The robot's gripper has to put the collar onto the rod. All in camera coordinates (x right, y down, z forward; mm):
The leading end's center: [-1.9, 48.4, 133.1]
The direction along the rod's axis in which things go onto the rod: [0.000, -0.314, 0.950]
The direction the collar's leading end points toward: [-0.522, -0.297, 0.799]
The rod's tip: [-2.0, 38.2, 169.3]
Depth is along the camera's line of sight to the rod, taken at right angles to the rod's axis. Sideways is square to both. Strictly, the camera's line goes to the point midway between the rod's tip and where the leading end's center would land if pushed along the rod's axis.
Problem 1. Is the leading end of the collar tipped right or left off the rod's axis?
left
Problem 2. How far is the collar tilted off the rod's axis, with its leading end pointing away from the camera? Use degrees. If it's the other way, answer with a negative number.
-1
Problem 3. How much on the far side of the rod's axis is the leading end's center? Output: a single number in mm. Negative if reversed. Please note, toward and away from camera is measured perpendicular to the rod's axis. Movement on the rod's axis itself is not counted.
-1.6
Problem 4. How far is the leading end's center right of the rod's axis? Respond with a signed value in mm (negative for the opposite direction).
+0.1
